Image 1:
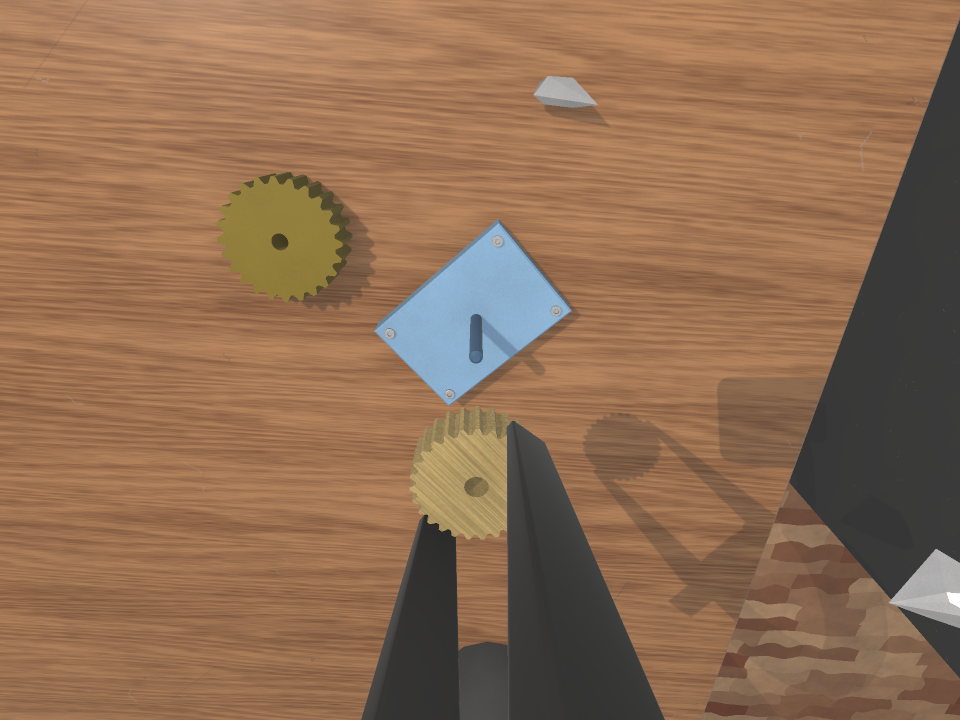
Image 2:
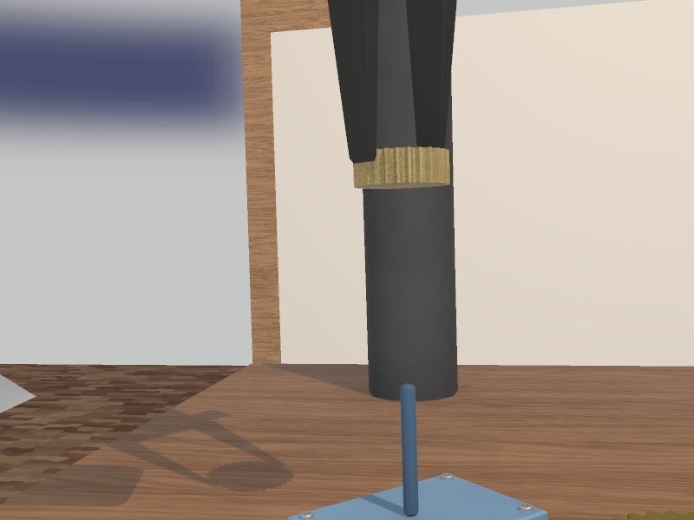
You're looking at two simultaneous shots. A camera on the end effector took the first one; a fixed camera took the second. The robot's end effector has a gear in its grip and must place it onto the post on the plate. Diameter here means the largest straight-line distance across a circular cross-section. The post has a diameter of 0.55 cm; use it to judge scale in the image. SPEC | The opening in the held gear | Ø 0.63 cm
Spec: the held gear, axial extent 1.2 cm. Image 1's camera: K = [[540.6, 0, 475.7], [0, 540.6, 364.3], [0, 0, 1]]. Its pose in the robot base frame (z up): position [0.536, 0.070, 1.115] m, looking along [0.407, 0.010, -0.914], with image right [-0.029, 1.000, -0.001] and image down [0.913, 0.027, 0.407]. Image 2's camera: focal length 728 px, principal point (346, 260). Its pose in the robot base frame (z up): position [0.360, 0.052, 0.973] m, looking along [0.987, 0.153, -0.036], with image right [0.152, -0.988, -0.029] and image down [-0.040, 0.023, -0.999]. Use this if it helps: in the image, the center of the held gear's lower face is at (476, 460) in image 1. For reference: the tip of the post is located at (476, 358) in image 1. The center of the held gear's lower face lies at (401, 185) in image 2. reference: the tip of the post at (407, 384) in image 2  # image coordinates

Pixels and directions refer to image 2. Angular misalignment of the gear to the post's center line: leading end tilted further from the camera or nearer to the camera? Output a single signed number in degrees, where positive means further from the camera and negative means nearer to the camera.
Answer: 0
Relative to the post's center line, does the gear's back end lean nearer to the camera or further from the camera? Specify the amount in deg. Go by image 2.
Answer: 0°
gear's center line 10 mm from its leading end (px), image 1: (476, 482)
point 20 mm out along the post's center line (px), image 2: (406, 329)
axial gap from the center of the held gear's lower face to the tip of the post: 71.5 mm
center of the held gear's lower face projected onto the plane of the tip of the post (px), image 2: (407, 384)
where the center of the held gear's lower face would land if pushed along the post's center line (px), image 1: (476, 358)
